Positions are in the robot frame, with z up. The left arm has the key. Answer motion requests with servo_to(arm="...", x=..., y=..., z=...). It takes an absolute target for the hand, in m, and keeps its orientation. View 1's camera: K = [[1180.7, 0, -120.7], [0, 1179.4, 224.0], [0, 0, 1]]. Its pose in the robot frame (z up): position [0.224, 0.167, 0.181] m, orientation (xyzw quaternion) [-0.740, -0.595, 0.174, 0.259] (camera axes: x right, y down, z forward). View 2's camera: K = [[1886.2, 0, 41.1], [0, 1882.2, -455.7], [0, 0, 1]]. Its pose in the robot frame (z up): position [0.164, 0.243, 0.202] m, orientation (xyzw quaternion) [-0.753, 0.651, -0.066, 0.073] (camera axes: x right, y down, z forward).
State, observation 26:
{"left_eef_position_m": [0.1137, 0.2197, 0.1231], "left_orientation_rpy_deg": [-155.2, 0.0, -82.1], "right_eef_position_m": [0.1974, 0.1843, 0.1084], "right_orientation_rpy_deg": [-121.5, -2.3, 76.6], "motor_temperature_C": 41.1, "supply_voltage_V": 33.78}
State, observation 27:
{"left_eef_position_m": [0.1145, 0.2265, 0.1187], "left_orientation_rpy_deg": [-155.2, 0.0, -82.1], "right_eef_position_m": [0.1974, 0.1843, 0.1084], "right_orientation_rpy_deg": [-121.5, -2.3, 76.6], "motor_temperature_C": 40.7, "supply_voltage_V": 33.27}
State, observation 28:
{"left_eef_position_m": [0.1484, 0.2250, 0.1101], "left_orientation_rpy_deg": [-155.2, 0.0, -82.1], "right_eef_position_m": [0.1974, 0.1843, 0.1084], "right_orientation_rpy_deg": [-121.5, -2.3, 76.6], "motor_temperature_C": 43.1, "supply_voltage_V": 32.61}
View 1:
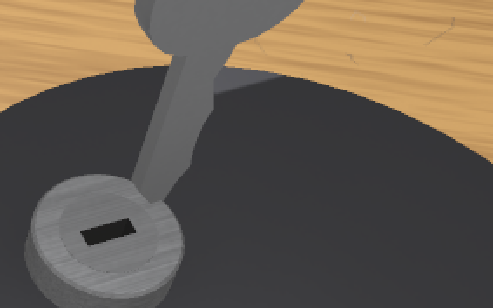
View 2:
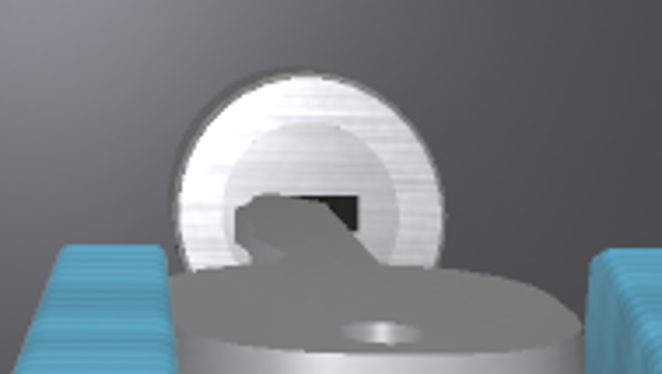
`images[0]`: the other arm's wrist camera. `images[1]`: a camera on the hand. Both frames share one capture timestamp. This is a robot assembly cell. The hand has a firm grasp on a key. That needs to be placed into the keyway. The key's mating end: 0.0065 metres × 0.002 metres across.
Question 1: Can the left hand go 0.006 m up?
servo_to(arm="left", x=0.1484, y=0.2250, z=0.1161)
